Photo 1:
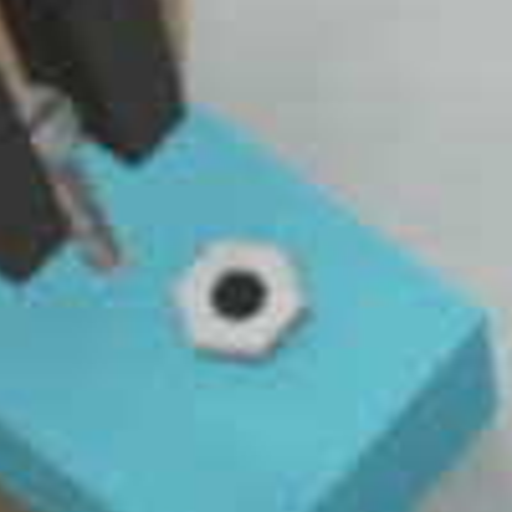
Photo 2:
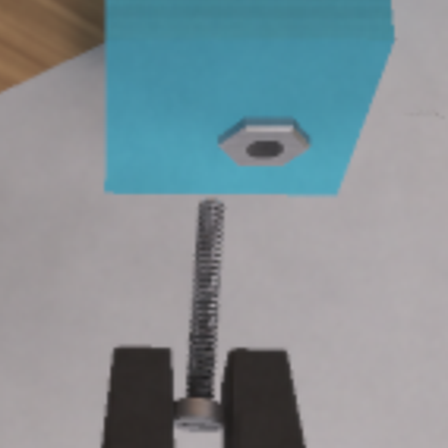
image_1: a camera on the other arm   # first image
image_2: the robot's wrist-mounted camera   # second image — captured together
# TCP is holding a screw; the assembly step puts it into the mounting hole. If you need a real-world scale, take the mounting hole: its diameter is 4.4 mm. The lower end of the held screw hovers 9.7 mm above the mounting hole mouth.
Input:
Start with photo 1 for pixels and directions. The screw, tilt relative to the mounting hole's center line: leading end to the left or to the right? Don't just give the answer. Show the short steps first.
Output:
Leading end at [106, 261]
20 mm back along its center line: [50, 149]
If it were straight, that would be at [66, 130]
The difference has a component of 19.6 px to the left
At about 14.87 px/mm, that's 19.6 / 14.87 = 1.3 mm
Its rear end leans asin(1.3 / 20) = 4° that way, so its leading end points to the right
Answer: right
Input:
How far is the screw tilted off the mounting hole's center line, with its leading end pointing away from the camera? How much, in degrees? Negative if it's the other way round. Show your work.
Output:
If it were straight, the screw would be seen about 27° from end-on
It's seen about 25° from end-on
Its rear end leans 27 - 25 = 2° nearer to the camera, so its leading end points further from the camera
Answer: 2
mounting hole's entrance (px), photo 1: [238, 294]
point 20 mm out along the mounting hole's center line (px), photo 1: [207, 170]
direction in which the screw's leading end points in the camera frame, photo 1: [0.10, 0.41, 0.91]
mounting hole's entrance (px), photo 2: [264, 149]
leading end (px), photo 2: [211, 204]
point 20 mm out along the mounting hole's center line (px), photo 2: [273, 312]
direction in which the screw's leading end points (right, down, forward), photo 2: [0.10, -0.90, 0.43]
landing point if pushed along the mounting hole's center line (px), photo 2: [209, 126]
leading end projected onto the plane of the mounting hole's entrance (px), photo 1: [124, 318]
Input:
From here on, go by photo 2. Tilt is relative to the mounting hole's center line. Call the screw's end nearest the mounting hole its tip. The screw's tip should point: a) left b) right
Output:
a
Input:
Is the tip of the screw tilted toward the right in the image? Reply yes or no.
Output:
yes
